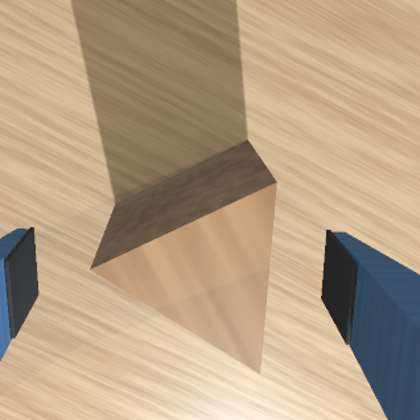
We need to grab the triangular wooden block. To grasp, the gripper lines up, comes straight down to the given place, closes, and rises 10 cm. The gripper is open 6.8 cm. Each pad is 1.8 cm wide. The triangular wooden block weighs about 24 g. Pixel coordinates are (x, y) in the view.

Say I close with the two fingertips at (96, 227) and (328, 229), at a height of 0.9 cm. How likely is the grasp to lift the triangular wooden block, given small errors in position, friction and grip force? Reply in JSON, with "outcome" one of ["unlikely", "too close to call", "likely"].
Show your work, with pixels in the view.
Way in: clear.
The fingers overlap it by 3.3 cm from their tips.
Width at the pads: 4.0 cm
Once gripped, the pads press on it head-on.
Weight: about 24 g
Center of mass: (203, 238), 0.6 cm horizontally from the middle of where it's gripped
The pads can hold that.
Answer: {"outcome": "likely"}
